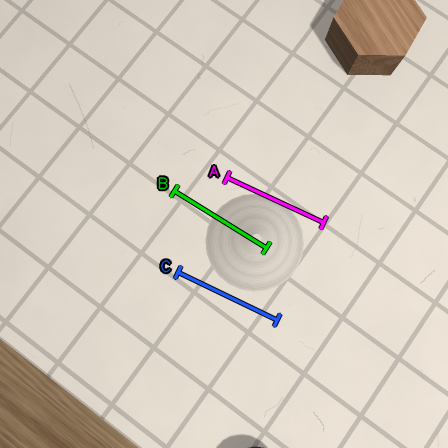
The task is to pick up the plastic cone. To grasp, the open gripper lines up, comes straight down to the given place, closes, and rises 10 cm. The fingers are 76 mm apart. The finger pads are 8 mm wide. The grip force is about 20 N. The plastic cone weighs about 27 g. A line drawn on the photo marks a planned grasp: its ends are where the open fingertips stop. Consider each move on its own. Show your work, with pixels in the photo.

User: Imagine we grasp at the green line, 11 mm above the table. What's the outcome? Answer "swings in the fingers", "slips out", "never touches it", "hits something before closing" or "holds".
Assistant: Open fingertips: [174, 191] and [266, 248]
Way in: a finger hits the plastic cone at [268, 246].
Answer: hits something before closing

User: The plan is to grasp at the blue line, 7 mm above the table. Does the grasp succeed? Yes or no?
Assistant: Open fingertips: [178, 272] and [277, 320]
Way in: clear.
Between the pads: nothing. They close 14 mm to the side of it.
Answer: No
